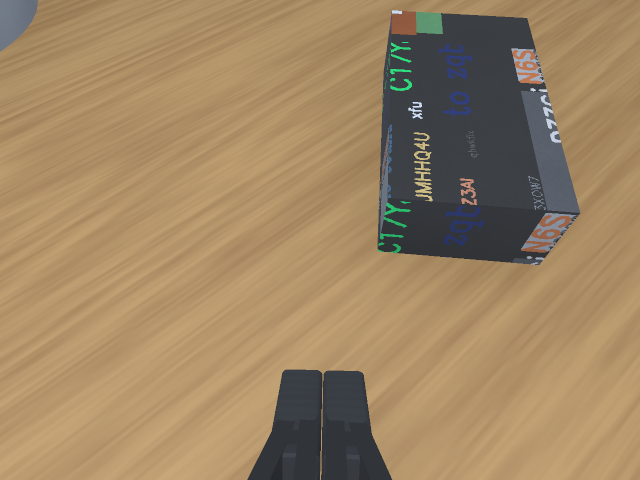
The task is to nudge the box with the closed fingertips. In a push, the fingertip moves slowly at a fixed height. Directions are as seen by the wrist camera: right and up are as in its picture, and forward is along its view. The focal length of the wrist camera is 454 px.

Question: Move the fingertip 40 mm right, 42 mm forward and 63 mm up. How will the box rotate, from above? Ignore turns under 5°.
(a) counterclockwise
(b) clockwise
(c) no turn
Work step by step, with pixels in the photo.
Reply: The push goes from (322, 387) to (445, 153).
In the photo, it goes mostly up.
The center of mass is at (458, 125). Projected to the push's height, it's at (454, 136).
The push's line passes through the center of mass.
Pushing up, through the center of mass, slides it with almost no turn.
Answer: c
